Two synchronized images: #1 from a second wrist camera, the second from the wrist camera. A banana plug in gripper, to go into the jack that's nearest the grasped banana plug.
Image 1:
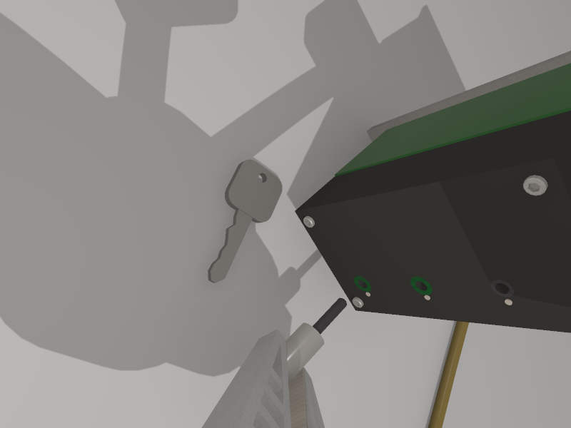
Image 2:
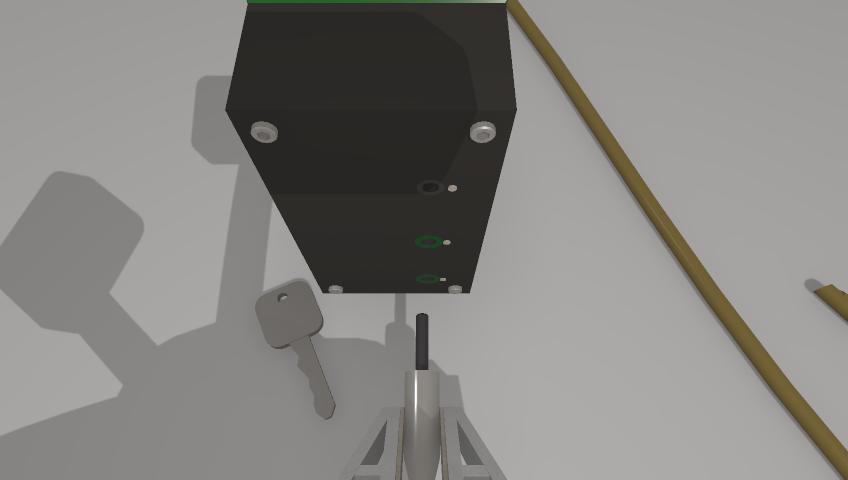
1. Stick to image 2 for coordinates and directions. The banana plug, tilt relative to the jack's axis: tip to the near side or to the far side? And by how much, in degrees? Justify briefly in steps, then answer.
If it were straight, the banana plug would be seen about 73° from end-on
It's seen about 76° from end-on
Its rear end leans 76 - 73 = 3° to the far side, so its tip points to the near side
Answer: near side, 3°

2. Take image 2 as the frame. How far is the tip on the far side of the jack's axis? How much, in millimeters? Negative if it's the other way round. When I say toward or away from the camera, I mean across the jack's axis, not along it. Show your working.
Image 2: tip at [422, 314], jack at [427, 278]
Image 1: tip at [343, 301], jack at [362, 284]
Let g be the gap along the axis, d the offset away from image 2's camera, and s the offset to the right in image 2
s ≈ -1.9 mm
In image 2 it looks 11.1 mm out along the axis: 0.93 g + 0.37 d = 11.1
In image 1 it looks -1.2 mm across the axis (right is positive): -0.54 d + 0.84 s = -1.2
Solving: g = 12.2 mm, d = -0.7 mm
Answer: -0.7

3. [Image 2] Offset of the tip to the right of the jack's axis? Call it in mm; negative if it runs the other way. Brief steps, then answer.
Tip at [422, 314], jack at [427, 278]
Gap along the axis ≈ 12.2 mm
Pushed straight in, it lands at [422, 278]
Its miss has a component of 5.7 px left
Scale that way ≈ 3.06 px/mm
Offset = 5.7 / 3.06 = 1.9 mm
Answer: -1.9
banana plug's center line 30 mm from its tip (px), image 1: [290, 358]
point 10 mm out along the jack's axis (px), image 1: [348, 300]
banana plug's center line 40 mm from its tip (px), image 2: [421, 451]
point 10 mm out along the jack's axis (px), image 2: [428, 308]
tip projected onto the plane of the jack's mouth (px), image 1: [361, 280]

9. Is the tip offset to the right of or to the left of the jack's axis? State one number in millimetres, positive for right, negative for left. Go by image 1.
-1.2

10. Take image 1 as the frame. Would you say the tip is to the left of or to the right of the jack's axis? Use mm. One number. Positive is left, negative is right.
1.2
